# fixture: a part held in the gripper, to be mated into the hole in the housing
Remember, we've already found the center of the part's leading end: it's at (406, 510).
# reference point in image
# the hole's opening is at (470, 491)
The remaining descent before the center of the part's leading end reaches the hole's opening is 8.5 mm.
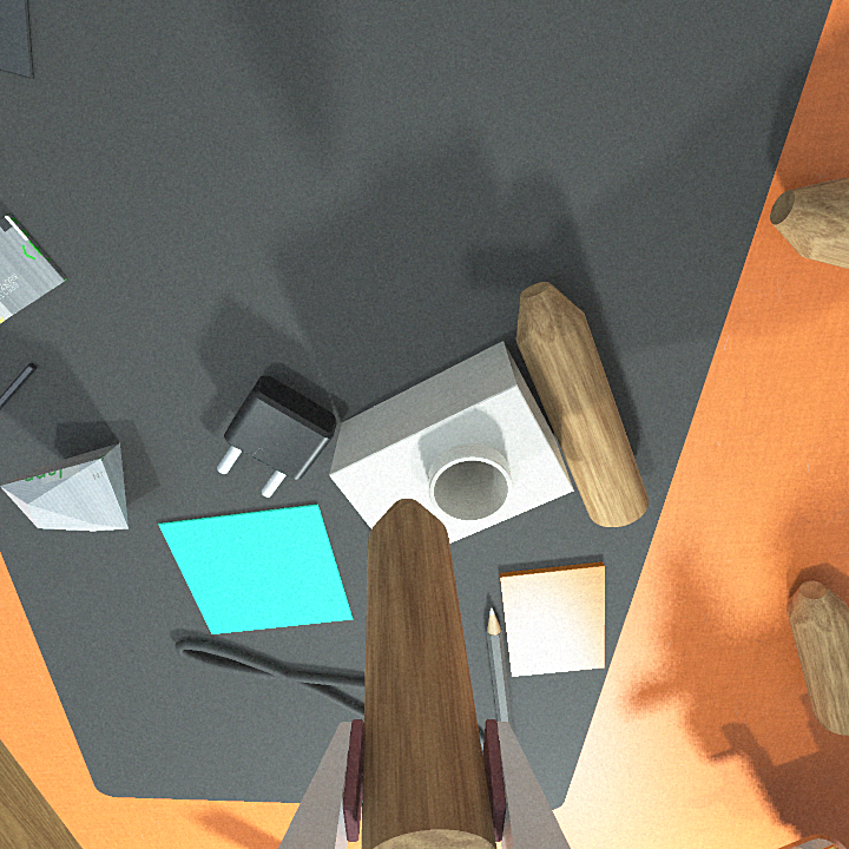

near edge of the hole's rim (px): (470, 460)
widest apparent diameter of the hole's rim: 74 px
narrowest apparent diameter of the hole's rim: 60 px
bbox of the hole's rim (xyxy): [434, 460, 508, 520]
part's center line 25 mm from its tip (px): (410, 568)
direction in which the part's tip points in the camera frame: [-0.07, -0.51, 0.86]
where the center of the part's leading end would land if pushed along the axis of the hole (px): (407, 494)
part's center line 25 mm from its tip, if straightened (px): (404, 568)
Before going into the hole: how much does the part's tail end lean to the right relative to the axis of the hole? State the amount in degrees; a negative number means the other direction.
+4
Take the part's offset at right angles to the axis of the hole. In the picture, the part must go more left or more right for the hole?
More right
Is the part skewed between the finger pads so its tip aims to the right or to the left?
left
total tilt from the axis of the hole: 4°
